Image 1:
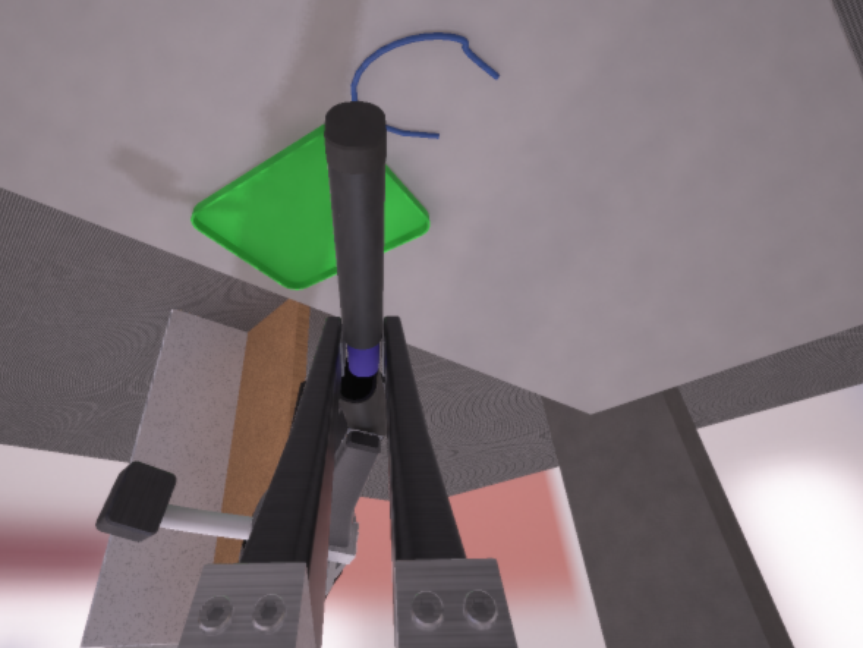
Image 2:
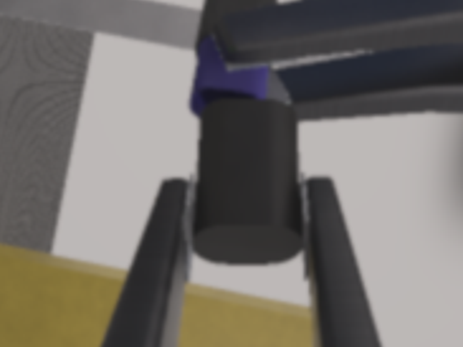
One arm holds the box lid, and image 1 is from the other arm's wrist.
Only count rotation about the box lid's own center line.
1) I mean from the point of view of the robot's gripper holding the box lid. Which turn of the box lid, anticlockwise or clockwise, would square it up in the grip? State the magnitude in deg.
1° anticlockwise
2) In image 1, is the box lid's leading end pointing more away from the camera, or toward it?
toward
